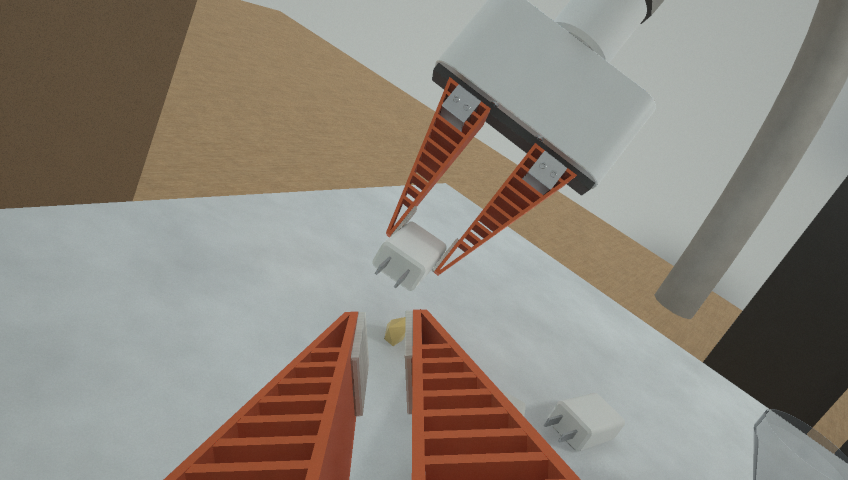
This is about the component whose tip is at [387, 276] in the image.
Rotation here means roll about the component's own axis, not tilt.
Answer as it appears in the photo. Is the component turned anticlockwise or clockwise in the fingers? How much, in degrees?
4.7 deg anticlockwise

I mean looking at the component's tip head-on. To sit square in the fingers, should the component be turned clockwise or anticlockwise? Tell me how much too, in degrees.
4.7 deg clockwise
